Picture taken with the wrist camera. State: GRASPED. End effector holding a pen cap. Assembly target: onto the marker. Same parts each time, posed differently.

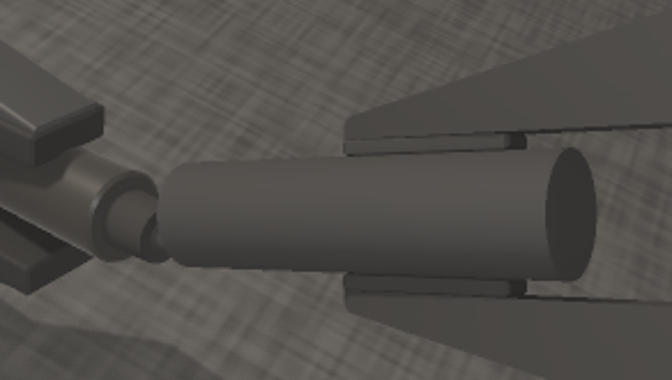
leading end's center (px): (190, 214)

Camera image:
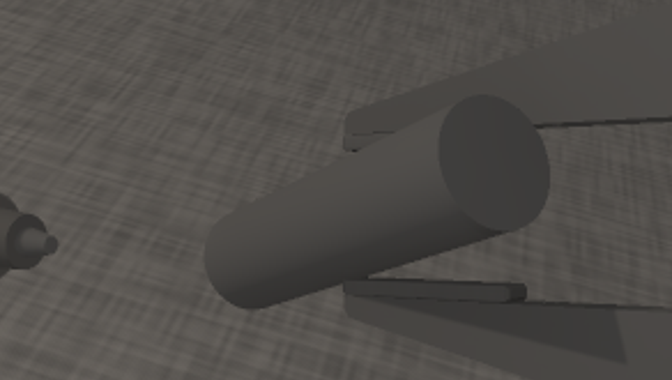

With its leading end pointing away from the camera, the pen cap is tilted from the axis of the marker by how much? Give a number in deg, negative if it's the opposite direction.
26
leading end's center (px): (248, 260)

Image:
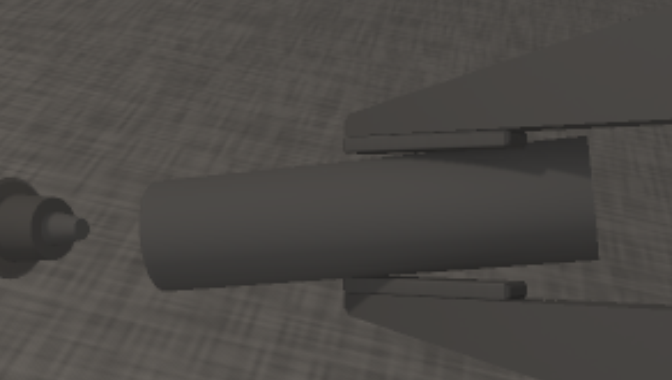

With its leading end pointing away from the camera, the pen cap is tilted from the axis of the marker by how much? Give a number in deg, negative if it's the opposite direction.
-21
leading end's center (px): (159, 236)

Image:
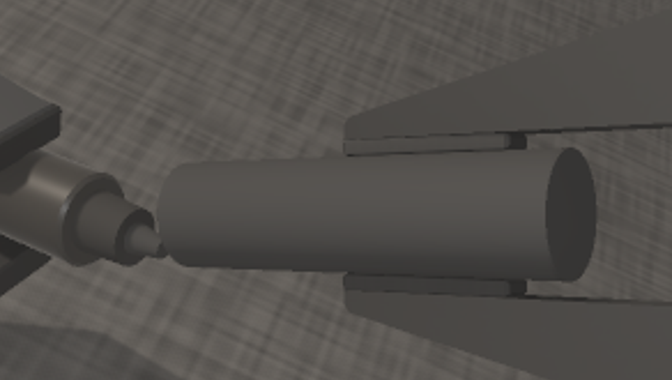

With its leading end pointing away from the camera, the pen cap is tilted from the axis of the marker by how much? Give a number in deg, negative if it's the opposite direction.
6
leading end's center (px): (190, 214)

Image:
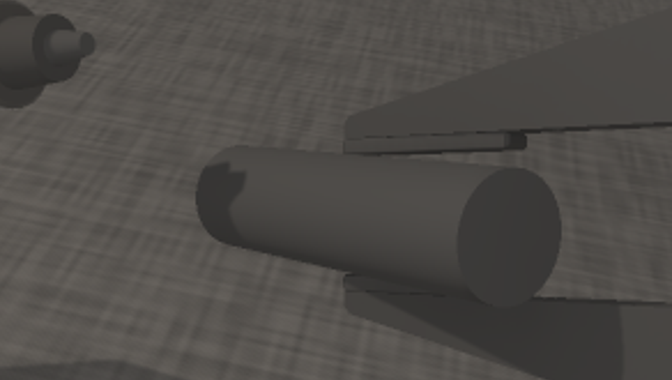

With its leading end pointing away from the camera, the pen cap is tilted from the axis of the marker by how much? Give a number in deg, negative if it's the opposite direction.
22
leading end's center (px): (238, 195)
